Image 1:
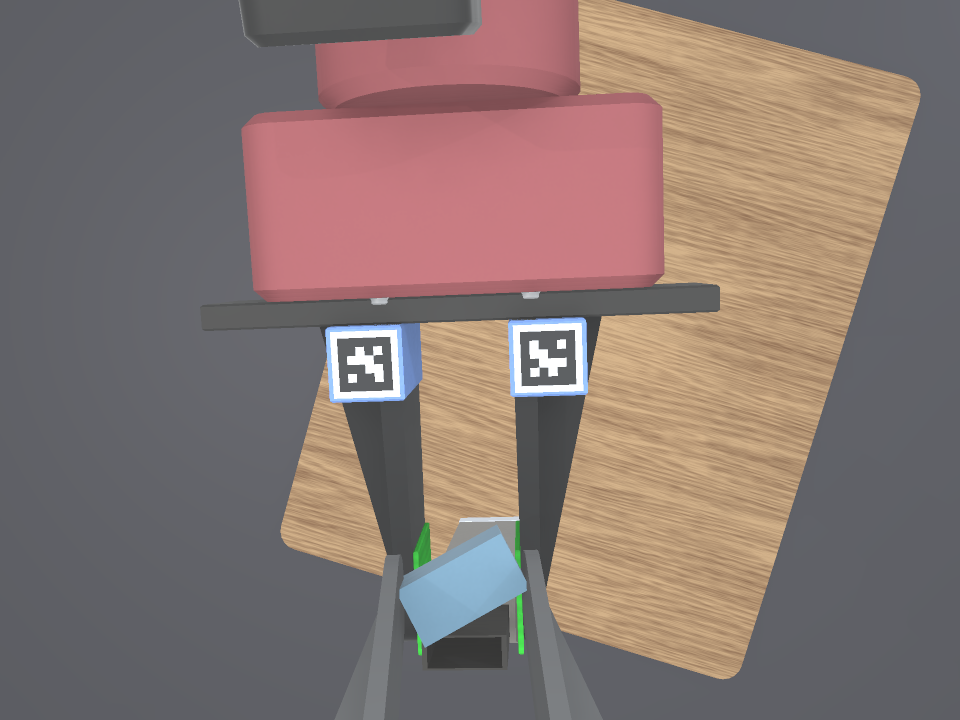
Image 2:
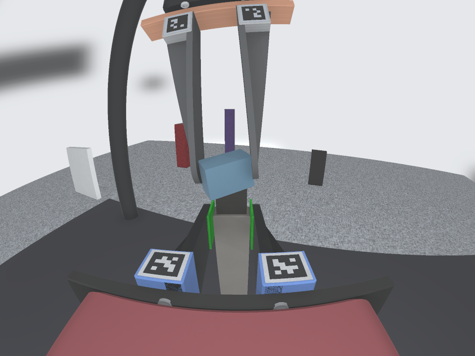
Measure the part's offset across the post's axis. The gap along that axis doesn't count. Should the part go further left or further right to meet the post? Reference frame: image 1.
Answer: right

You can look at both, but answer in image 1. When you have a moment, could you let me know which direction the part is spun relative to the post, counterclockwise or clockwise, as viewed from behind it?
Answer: Counterclockwise

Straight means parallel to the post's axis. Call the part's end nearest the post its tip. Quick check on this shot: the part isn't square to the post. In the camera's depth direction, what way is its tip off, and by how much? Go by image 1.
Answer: Away from the camera, 5.9°

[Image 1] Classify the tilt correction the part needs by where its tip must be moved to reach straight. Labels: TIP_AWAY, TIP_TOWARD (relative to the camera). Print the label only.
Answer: TIP_TOWARD

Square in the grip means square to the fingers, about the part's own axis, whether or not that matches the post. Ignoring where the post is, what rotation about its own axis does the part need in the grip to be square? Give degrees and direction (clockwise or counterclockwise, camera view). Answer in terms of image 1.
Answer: 26.5° clockwise

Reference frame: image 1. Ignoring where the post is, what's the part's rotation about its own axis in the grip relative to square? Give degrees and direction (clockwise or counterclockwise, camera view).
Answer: 26.5° counterclockwise

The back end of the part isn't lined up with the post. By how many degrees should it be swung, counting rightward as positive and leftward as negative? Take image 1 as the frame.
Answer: -3.7°

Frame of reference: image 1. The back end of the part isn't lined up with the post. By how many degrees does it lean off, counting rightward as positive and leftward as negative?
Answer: +3.7°

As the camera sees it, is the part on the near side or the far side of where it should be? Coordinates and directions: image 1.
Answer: the near side
